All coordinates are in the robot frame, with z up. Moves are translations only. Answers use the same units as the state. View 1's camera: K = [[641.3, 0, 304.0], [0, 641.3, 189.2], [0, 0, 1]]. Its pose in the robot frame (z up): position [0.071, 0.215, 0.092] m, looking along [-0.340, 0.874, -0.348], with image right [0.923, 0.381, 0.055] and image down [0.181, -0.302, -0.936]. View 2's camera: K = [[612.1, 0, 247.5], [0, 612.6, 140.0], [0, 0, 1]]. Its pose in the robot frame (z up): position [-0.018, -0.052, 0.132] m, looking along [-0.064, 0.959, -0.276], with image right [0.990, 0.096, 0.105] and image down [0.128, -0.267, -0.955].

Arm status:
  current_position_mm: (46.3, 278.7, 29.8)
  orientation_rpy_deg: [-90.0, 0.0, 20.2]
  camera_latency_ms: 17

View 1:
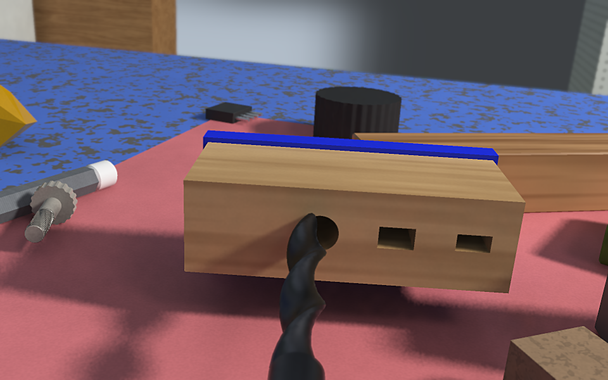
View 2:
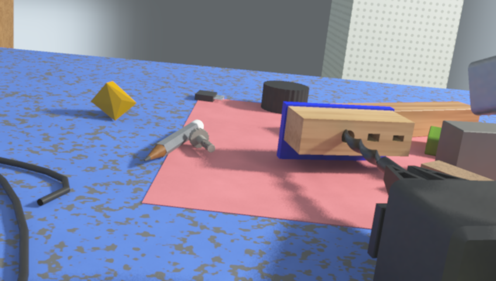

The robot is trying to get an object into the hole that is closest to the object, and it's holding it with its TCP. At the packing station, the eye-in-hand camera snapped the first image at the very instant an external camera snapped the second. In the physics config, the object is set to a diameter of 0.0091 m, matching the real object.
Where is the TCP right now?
(46.3, 278.7, 29.8)

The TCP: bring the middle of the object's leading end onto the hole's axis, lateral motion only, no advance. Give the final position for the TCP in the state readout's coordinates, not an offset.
(48.9, 279.7, 28.9)
